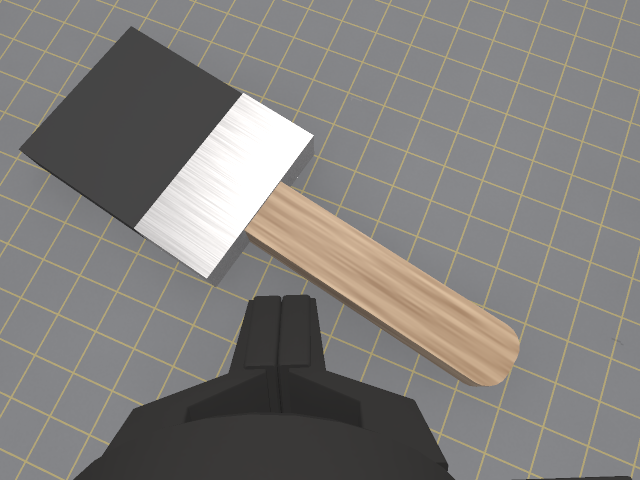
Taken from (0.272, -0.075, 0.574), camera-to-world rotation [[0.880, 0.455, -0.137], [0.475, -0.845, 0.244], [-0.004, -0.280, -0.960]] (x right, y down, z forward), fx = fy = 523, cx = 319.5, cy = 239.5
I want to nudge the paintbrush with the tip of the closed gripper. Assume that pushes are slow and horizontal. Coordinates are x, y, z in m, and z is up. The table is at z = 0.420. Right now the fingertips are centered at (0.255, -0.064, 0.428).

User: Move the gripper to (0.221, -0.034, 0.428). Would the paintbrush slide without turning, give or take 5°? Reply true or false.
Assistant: true

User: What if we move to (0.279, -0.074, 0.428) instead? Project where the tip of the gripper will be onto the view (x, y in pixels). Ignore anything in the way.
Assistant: (346, 399)
